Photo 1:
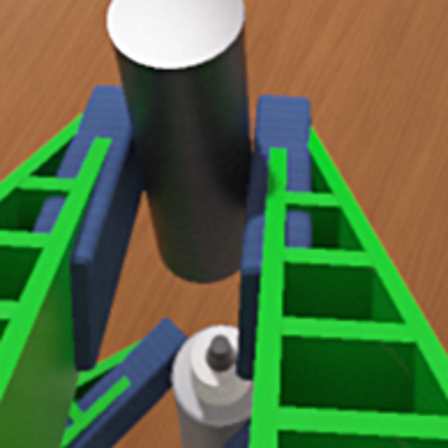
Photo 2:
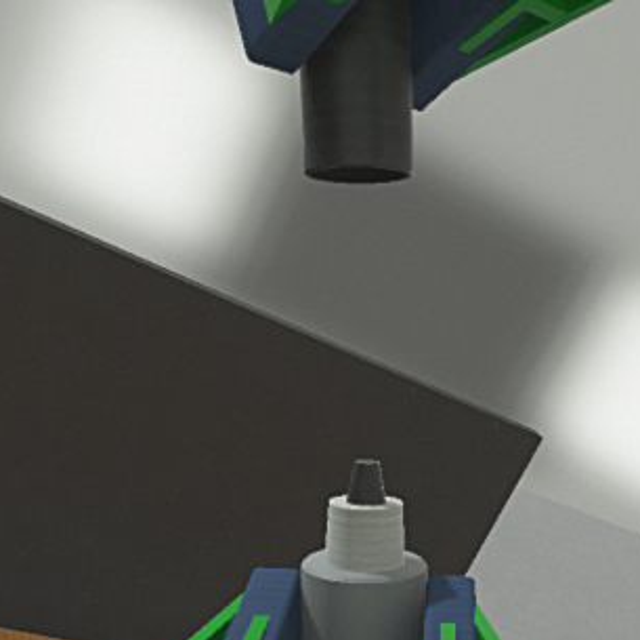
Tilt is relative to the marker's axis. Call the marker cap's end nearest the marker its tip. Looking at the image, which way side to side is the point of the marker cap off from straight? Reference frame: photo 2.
Right
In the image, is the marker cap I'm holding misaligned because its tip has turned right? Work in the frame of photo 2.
Yes
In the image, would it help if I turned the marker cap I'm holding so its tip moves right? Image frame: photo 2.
No
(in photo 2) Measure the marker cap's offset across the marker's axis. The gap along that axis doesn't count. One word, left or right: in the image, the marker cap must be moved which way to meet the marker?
right
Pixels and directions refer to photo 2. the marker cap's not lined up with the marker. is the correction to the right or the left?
to the right
